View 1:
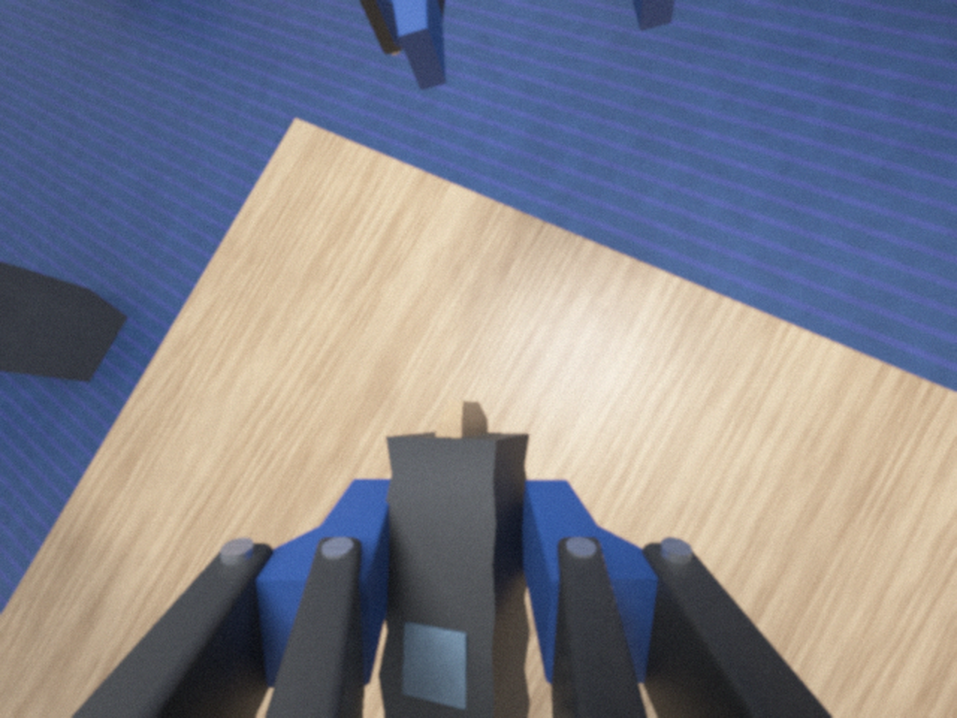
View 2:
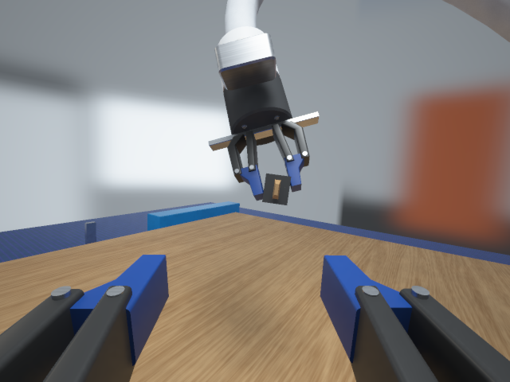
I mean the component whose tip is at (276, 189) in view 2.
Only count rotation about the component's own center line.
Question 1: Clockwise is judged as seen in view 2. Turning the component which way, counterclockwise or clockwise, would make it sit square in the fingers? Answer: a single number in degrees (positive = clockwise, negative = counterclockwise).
-22
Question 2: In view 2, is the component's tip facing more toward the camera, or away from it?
Toward
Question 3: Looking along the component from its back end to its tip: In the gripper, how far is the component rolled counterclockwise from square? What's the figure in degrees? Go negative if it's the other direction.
22
